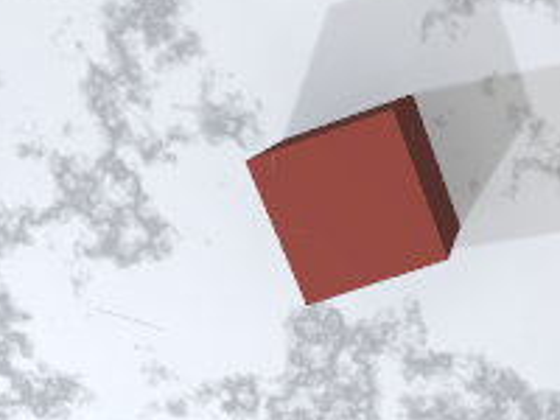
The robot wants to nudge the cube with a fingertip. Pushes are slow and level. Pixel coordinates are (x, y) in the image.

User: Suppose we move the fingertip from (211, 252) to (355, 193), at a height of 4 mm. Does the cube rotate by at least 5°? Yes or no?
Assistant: No
